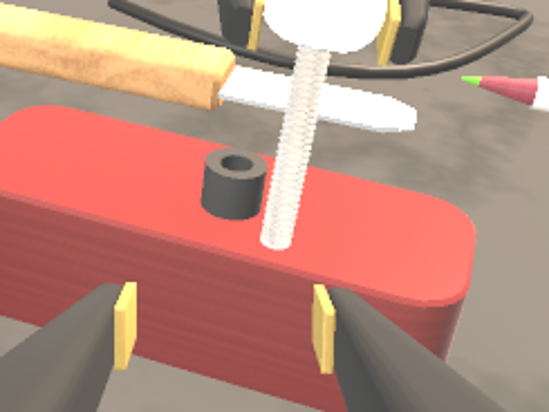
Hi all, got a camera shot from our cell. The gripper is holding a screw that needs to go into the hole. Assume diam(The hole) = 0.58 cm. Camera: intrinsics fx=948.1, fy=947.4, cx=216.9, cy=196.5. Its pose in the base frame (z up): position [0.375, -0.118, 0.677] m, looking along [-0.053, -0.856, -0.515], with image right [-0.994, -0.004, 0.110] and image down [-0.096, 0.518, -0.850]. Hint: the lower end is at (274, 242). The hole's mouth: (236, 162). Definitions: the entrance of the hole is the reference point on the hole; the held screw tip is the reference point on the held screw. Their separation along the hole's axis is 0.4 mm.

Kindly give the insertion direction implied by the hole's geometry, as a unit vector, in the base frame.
[0.00, 0.00, -1.00]

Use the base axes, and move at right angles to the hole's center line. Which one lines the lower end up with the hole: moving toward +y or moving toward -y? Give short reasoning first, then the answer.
Move to the right ≈ -8.3 mm, along [-0.99, 0.11, 0.00]
Move away from the viewer ≈ 24.3 mm, along [-0.11, -0.99, 0.00]
y: -8.3 × 0.11 + 24.3 × -0.99 = -25.0 mm
Answer: -y

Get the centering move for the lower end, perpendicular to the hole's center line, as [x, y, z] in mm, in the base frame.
[5.6, -25.0, 0.0]

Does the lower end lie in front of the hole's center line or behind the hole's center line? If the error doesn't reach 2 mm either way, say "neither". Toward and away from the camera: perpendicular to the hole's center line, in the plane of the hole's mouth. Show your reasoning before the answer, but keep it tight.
Lower end at (274, 242), hole at (236, 162)
Gap along the axis ≈ 0.4 mm
Pushed straight in, it lands at (274, 244)
Its miss has a component of 74.7 px toward the viewer
Scale that way ≈ 3.08 px/mm
Offset = 74.7 / 3.08 = 24.3 mm
Answer: in front

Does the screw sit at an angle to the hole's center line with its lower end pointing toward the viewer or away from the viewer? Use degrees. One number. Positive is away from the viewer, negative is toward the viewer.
-5

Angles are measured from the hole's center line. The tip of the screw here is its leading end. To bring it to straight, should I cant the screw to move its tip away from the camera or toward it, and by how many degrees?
Tip away from the camera, 5°

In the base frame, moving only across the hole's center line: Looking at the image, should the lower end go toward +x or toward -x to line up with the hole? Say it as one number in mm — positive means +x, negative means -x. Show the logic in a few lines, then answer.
Move to the right ≈ -8.3 mm, along [-0.99, 0.11, 0.00]
Move away from the viewer ≈ 24.3 mm, along [-0.11, -0.99, 0.00]
x: -8.3 × -0.99 + 24.3 × -0.11 = 5.5 mm
Answer: 5.5
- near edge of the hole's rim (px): (234, 170)
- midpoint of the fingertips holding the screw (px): (322, 36)
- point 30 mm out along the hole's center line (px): (258, 1)
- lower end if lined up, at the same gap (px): (236, 161)
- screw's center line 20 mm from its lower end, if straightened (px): (294, 128)
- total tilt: 5 degrees
